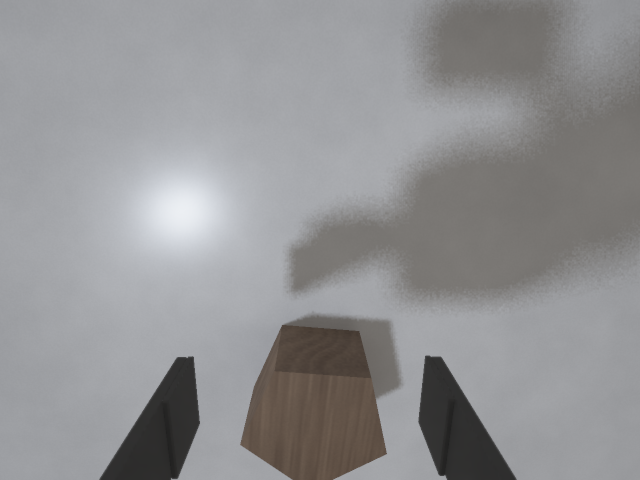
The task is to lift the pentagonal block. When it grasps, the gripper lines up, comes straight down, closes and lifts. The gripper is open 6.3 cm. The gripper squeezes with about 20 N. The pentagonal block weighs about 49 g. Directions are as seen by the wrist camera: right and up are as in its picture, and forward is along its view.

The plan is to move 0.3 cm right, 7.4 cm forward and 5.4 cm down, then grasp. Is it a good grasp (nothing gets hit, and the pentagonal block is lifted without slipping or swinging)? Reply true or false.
false
